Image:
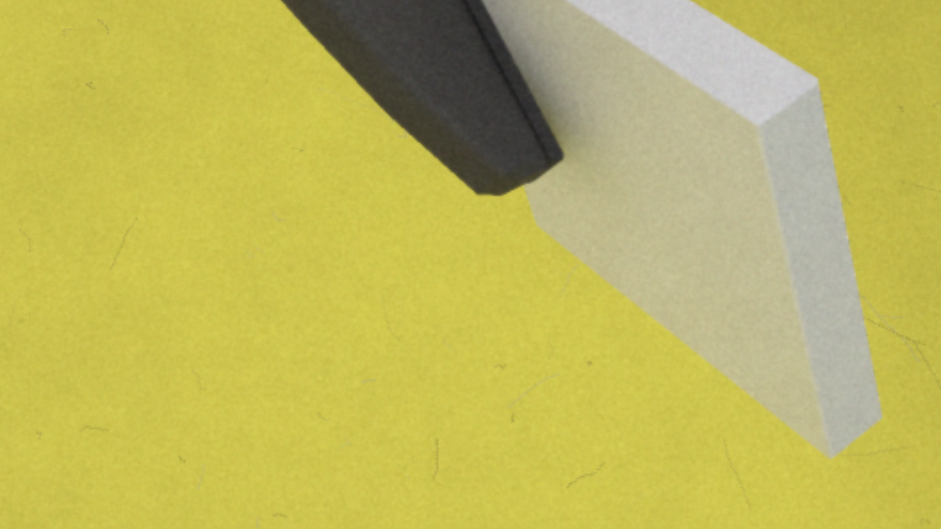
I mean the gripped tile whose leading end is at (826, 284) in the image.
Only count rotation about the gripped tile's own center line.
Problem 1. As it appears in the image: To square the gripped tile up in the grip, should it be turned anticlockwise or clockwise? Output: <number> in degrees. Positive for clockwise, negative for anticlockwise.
11.2
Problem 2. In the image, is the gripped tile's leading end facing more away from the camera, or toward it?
Toward
